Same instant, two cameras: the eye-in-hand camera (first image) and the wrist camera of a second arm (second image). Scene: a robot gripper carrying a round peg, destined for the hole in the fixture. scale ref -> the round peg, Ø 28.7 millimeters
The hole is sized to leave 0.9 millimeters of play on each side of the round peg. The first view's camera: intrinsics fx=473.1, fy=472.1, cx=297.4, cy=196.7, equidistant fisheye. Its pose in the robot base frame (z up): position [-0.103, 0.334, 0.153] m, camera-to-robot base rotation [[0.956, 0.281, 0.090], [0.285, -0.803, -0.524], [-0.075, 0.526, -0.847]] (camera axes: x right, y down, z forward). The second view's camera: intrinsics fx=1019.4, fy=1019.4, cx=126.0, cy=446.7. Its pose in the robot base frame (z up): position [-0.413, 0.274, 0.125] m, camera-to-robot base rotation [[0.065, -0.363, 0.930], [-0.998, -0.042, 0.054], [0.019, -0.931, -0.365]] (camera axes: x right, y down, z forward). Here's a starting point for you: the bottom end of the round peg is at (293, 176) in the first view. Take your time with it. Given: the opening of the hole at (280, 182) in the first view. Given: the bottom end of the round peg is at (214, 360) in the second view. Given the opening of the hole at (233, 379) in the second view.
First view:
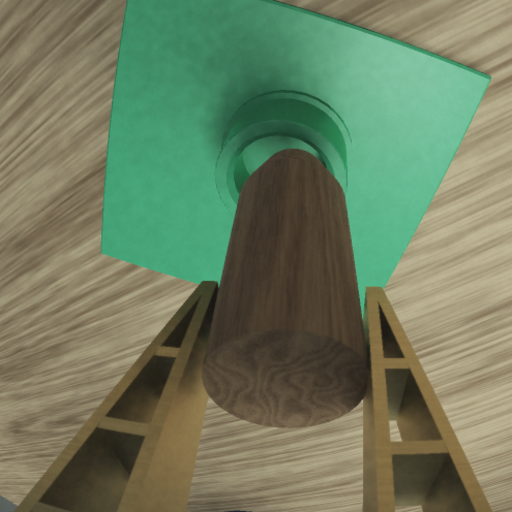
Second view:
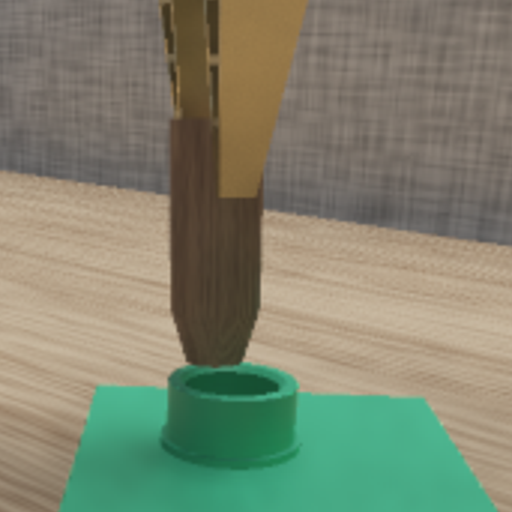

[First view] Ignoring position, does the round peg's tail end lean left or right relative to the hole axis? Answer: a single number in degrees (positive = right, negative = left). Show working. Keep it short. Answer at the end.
Tip at (293, 176)
50 mm back along its center line: (289, 289)
If it were straight, that would be at (273, 292)
The difference has a component of 14.5 px right
At about 4.76 px/mm, that's 14.5 / 4.76 = 3.0 mm
Its tail end leans asin(3.0 / 50) = 3° that way, so its tip points left
Final answer: 3

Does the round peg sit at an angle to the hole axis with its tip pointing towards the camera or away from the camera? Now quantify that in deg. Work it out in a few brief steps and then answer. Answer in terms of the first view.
If it were straight, the round peg would be seen about 30° from end-on
It's seen about 28° from end-on
Its tail end leans 30 - 28 = 2° towards the camera, so its tip points away from the camera
Final answer: 2° away

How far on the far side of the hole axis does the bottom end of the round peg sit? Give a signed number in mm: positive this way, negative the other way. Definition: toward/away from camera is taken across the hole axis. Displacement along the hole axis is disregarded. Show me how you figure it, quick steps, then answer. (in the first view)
The first view: tip at (293, 176), hole at (280, 182)
The second view: tip at (214, 360), hole at (233, 379)
Let g be the gap along the axis, d the offset away from the first view's camera, and s the offset to the right in the first view
s ≈ 3.6 mm
In the first view it looks -2.5 mm out along the axis: 0.51 g + 0.86 d - 0.02 s = -2.5
In the second view it looks 5.7 mm out along the axis: 0.95 g + 0.05 d + 0.29 s = 5.7
Solving: g = 5.2 mm, d = -5.9 mm
Final answer: -5.9
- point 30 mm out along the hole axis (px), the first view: (268, 240)
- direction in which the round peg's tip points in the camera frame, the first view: [0.01, -0.51, 0.86]
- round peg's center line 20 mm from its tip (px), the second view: (215, 299)
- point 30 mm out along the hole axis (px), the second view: (238, 287)
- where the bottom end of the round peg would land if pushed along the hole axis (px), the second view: (213, 376)
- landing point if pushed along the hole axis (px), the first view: (294, 168)

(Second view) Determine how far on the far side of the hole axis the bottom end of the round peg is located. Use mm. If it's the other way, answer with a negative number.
2.6

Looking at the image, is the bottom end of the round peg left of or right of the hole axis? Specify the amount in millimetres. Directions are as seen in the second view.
6.4 mm left

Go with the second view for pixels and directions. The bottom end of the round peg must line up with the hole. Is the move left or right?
right
